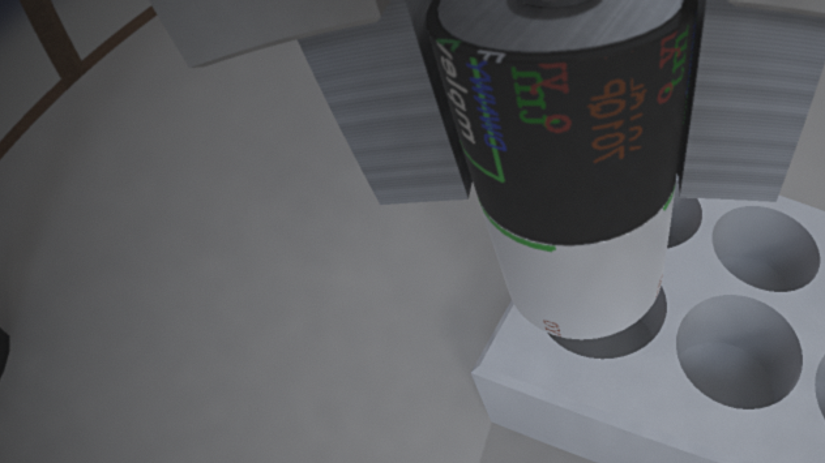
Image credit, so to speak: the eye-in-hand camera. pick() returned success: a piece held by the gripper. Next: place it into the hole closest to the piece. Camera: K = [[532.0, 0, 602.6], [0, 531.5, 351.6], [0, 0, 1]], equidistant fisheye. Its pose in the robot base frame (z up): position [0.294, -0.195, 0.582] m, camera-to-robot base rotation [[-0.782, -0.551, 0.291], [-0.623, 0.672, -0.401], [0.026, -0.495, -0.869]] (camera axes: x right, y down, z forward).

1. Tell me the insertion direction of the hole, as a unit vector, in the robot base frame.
[0.00, 0.00, -1.00]

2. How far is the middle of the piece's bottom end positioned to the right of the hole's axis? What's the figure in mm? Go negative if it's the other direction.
-3

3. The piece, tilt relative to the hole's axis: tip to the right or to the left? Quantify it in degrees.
Right, 2 degrees

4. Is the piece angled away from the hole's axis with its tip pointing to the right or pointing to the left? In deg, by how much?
Right, 2 degrees

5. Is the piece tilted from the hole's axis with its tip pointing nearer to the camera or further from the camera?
Further

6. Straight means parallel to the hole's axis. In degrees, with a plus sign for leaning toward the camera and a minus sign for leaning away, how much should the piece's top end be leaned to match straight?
-5°

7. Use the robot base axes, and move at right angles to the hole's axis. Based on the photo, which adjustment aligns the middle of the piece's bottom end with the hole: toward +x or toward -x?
+x

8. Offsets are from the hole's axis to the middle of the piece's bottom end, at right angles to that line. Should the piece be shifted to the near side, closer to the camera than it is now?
No

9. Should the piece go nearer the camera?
No

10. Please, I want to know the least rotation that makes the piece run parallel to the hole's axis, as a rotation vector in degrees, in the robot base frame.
[6, 1, 0]

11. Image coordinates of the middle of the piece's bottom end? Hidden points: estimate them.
(584, 270)

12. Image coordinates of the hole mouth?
(602, 302)

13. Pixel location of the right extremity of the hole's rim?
(666, 303)

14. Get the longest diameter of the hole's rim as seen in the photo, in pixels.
129 px

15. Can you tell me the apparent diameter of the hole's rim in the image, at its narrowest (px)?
105 px

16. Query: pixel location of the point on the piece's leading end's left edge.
(507, 271)

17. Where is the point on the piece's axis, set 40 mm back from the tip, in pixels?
(566, 68)

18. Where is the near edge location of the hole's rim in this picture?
(602, 358)

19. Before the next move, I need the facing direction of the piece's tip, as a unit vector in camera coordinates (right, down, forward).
[0.02, 0.41, 0.91]

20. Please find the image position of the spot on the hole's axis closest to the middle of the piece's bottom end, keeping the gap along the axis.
(605, 236)

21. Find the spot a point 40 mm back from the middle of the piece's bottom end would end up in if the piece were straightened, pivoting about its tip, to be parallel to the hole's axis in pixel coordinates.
(584, 52)

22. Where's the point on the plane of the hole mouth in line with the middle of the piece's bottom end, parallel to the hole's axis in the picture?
(584, 333)

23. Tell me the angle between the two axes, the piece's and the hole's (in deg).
6 degrees
